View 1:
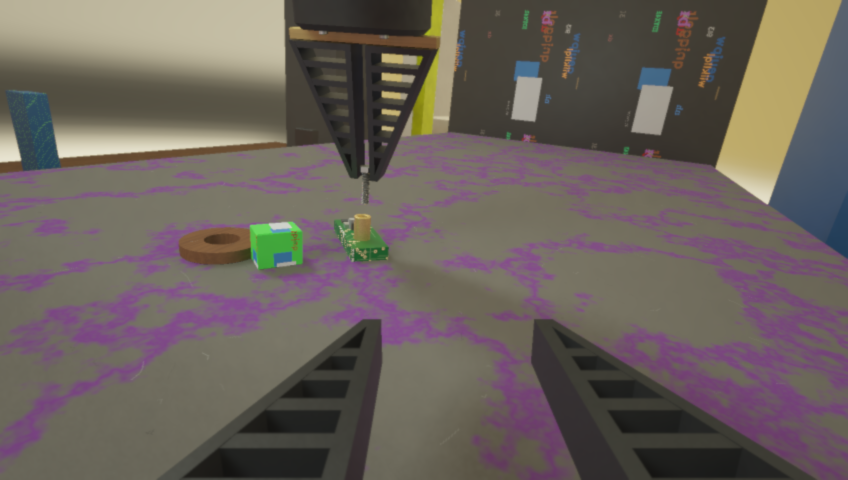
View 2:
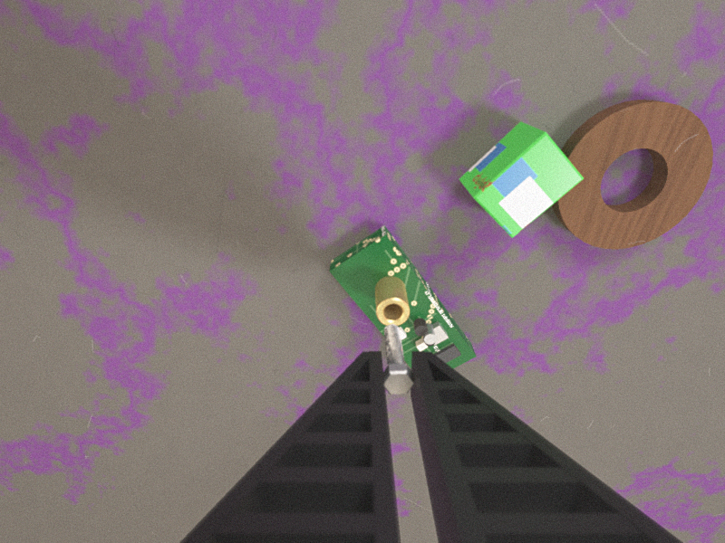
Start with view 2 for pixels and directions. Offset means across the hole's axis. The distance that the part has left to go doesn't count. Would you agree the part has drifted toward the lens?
No
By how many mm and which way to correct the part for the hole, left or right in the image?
1.1 mm right
